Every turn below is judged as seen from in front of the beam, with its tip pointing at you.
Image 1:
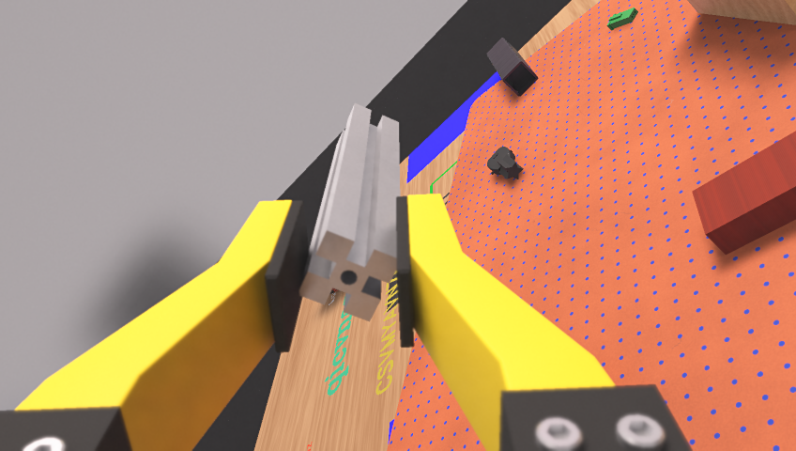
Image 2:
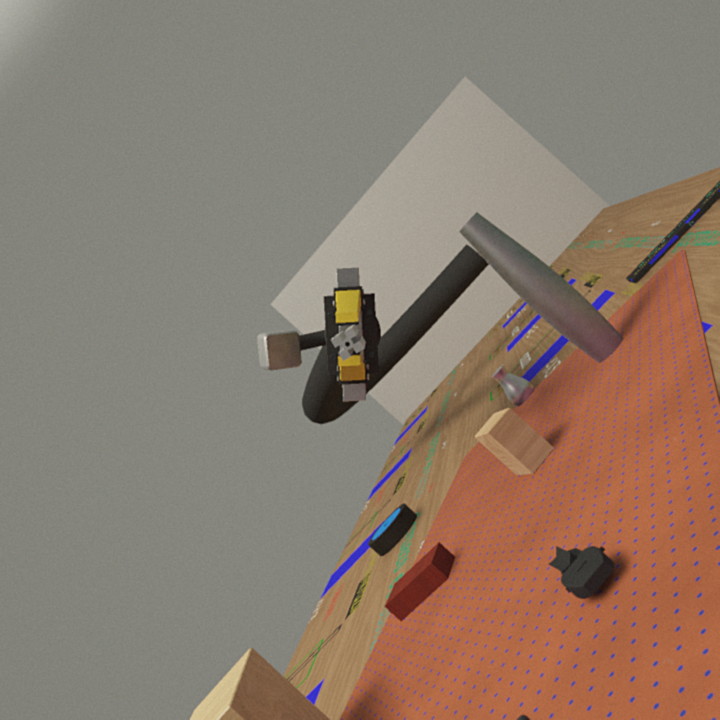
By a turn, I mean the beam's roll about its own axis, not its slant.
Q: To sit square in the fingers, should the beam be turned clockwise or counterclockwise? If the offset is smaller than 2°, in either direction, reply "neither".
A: Clockwise
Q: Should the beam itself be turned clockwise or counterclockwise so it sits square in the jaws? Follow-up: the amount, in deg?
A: 27° clockwise
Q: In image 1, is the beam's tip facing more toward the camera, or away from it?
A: Away
